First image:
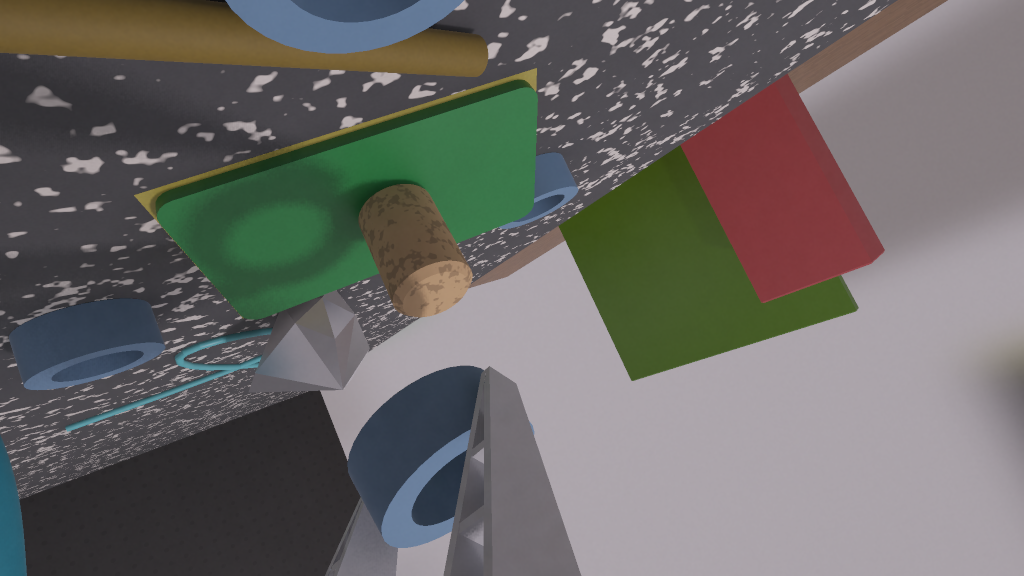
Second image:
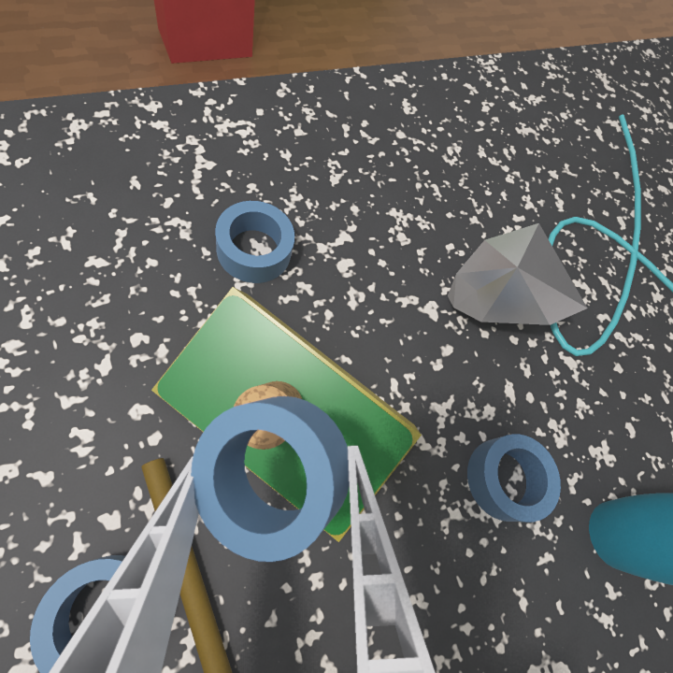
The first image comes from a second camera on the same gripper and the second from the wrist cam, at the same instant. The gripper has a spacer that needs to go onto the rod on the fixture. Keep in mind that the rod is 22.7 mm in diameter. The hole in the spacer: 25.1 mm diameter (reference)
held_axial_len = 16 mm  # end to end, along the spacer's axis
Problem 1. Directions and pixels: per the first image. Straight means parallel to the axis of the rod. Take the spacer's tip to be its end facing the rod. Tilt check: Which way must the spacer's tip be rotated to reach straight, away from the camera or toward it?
The tip must be rotated 10° toward the camera.

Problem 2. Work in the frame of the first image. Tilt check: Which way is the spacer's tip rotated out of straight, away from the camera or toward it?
The tip is rotated 10° away from the camera.

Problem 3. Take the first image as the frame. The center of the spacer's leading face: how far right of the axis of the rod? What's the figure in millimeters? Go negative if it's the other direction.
-16

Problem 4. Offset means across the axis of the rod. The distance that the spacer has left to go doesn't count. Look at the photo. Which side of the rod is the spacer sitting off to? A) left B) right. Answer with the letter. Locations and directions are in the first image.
A

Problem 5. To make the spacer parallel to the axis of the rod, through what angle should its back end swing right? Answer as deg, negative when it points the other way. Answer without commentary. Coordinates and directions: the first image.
-11

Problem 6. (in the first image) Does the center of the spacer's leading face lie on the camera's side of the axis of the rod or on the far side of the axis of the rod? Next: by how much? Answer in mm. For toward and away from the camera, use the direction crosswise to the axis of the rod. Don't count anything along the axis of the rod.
0 mm
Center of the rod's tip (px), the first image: [436, 295]
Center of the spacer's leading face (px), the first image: [426, 428]
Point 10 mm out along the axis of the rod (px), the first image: [450, 324]
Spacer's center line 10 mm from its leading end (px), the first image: [448, 461]
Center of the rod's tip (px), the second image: [262, 418]
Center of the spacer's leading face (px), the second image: [285, 464]
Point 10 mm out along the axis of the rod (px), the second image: [256, 422]
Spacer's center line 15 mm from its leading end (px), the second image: [260, 480]
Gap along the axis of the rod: 32 mm
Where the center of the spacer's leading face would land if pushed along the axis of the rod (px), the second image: [298, 442]
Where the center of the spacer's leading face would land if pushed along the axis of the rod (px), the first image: [381, 320]
